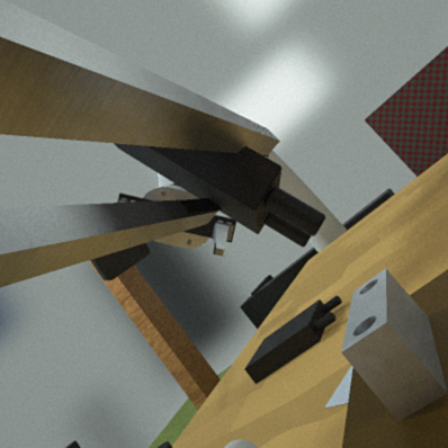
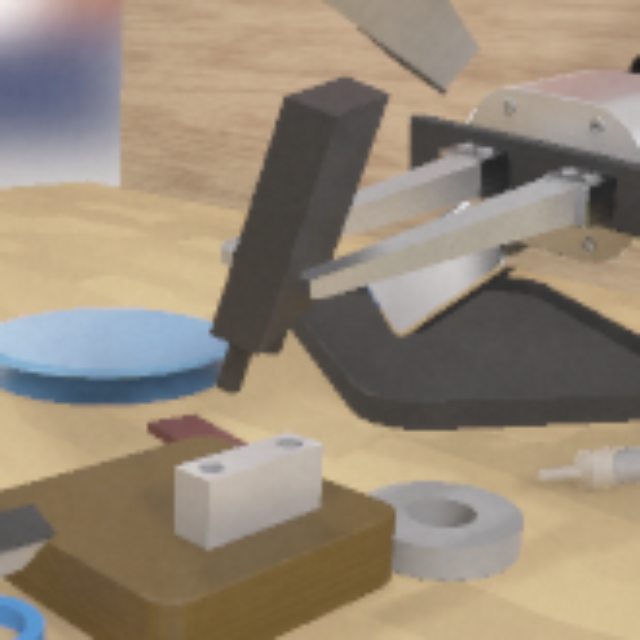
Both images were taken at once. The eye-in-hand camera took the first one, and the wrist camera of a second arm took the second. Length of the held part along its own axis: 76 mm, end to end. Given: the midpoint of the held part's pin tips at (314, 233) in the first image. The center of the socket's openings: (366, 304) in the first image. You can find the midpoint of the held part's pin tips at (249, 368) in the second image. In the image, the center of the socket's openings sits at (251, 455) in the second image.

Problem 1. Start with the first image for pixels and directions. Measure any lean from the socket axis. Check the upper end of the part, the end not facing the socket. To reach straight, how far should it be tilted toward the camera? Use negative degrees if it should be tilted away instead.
2°
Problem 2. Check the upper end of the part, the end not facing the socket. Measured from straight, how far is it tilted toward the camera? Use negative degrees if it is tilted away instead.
-2°
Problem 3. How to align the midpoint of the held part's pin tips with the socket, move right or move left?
Left
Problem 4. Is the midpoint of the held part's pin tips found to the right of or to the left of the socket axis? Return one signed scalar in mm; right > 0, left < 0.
+2
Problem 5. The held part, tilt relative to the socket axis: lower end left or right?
Right
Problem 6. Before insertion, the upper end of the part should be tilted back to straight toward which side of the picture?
Right
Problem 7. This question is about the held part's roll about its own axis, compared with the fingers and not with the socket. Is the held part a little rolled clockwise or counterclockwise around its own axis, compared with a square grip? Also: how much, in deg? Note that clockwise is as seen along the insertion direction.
Counterclockwise, 27 degrees
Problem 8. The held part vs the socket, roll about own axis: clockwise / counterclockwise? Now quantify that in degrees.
Counterclockwise, 25 degrees
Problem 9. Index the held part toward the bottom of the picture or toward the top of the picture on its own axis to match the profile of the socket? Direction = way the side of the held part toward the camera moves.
Down
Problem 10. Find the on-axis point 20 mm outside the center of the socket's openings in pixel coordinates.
(318, 247)
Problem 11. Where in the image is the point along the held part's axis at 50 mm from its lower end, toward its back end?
(171, 148)
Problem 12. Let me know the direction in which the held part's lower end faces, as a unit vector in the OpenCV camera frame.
[0.84, 0.50, -0.20]
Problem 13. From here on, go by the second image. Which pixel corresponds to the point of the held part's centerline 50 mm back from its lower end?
(308, 192)
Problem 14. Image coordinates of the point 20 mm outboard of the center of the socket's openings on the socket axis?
(253, 383)
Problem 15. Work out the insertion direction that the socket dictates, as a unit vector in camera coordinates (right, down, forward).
[-0.01, 0.97, 0.24]
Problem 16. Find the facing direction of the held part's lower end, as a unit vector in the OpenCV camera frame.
[-0.27, 0.87, 0.42]
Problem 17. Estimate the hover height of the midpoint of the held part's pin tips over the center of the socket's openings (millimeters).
24 mm
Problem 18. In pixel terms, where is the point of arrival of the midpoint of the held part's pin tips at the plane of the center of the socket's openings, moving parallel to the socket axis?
(246, 453)
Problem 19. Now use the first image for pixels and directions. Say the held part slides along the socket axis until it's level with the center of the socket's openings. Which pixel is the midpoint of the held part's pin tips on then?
(371, 300)
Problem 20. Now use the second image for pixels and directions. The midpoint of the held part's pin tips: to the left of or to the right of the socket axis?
Left
